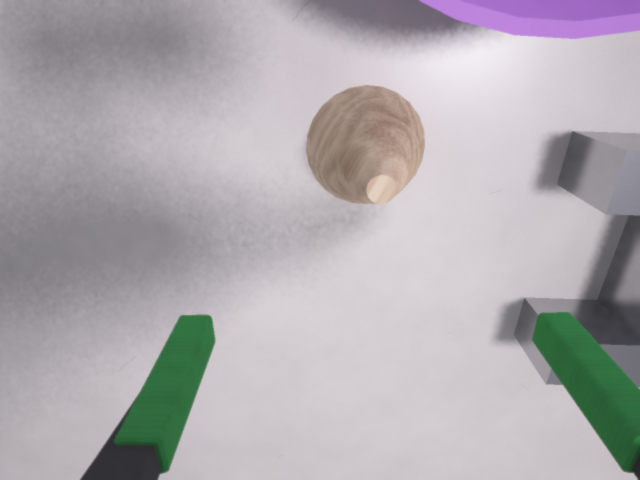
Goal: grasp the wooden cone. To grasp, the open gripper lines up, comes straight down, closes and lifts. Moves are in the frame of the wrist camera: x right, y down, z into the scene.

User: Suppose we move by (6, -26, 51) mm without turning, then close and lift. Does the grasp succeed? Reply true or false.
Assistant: false

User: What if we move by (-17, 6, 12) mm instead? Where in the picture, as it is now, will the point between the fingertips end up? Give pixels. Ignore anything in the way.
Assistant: (297, 342)

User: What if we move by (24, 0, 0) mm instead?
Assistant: (482, 327)

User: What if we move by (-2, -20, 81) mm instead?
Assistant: (343, 238)

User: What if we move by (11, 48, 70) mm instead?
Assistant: (377, 414)

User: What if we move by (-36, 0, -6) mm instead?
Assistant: (200, 334)

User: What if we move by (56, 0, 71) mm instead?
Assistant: (496, 289)

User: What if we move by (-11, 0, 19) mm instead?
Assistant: (320, 312)
